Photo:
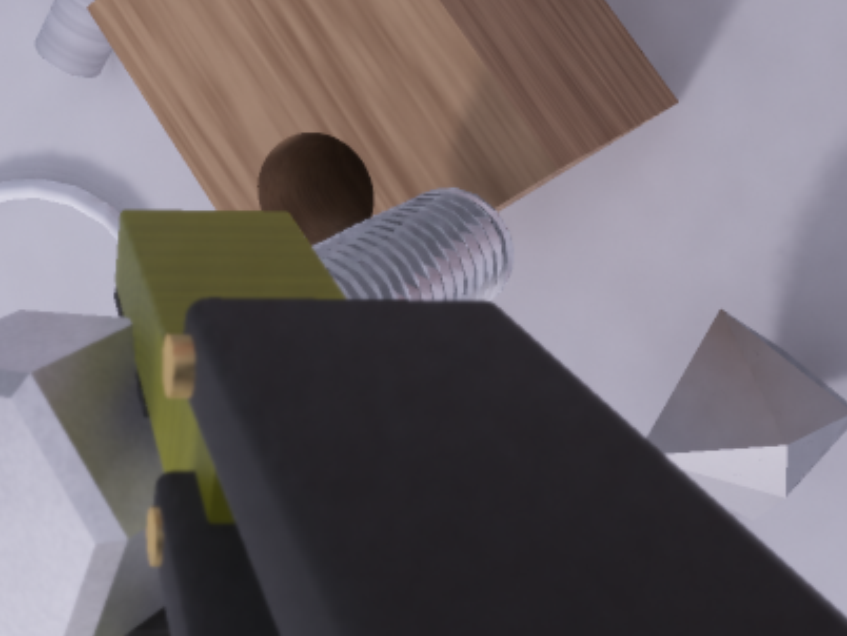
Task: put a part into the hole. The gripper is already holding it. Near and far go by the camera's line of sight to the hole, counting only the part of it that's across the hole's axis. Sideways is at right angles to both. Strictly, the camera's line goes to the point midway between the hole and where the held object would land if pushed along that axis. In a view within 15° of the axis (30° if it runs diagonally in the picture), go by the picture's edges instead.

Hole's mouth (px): (314,194)
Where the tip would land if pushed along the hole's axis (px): (471,237)

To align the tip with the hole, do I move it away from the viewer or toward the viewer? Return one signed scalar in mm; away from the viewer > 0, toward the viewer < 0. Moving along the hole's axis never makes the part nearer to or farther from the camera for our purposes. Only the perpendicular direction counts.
+21
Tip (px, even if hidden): (454,247)

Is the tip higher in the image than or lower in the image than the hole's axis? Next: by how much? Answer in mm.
Lower, 18 mm

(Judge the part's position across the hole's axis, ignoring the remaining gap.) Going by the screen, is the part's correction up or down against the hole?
The correction is up on the screen.

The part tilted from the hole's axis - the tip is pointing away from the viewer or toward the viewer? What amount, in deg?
Toward, 6 deg

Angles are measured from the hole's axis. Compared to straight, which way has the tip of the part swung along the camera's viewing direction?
Toward the camera
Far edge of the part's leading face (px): (407,268)
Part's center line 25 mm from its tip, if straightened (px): (386,287)
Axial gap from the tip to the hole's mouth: 7 mm
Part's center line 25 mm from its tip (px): (373,293)
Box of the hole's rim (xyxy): [257, 132, 373, 255]
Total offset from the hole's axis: 27 mm
